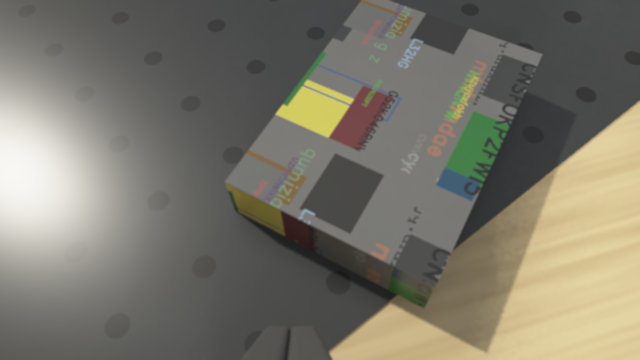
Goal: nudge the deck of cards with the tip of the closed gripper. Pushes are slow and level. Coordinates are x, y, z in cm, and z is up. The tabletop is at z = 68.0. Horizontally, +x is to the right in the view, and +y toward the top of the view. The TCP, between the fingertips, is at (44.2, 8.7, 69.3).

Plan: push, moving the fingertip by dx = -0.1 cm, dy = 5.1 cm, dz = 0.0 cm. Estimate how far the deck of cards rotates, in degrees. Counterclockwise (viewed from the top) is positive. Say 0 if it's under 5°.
-12
